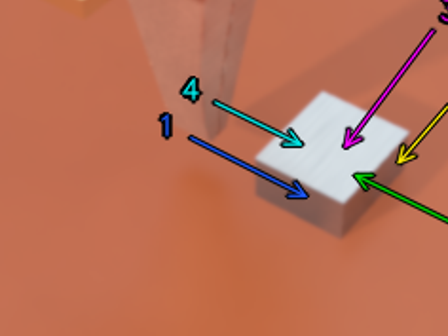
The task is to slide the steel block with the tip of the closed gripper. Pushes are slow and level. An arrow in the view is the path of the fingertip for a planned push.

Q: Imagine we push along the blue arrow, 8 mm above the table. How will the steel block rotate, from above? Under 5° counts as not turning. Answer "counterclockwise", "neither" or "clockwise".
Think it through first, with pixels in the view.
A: The push goes from [190, 137] to [305, 196].
In the view, it goes mostly right.
The center of mass is at [331, 163].
The push's line passes below the center of mass.
Pushing right, below the center of mass, turns it counterclockwise.
Answer: counterclockwise
